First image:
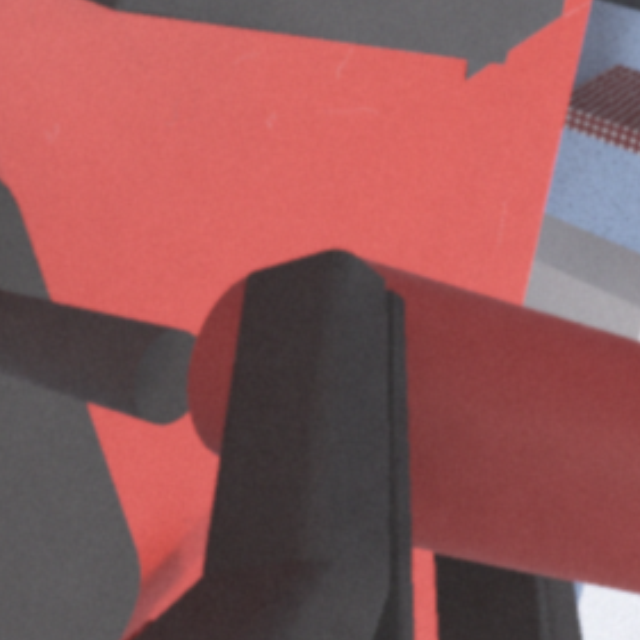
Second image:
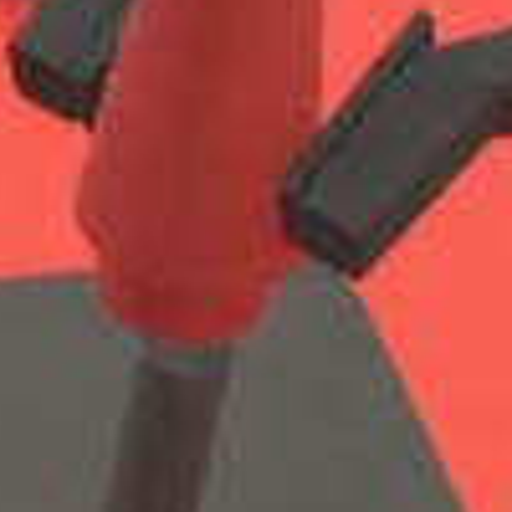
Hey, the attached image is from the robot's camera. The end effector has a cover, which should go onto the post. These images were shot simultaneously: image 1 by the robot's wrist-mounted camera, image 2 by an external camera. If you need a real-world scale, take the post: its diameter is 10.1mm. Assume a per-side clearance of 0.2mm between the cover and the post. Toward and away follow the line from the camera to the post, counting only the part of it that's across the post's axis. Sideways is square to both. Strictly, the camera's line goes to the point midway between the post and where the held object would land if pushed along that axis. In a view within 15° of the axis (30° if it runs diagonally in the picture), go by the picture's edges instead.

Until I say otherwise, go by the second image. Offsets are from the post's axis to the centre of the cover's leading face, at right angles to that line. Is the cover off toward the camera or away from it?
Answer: toward
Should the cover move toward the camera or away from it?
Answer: away
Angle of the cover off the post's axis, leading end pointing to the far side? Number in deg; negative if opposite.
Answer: -2
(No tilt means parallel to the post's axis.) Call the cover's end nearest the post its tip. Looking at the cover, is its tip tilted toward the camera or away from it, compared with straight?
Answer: toward
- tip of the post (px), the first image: [171, 376]
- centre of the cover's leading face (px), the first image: [252, 362]
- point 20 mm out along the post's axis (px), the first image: [303, 412]
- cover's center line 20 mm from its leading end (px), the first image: [407, 402]
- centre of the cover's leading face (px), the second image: [181, 286]
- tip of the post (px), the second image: [188, 345]
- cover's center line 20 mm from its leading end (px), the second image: [207, 139]
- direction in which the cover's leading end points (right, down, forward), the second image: [-0.18, 0.78, 0.60]
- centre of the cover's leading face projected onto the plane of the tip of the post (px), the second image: [165, 358]
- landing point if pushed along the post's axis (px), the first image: [188, 347]
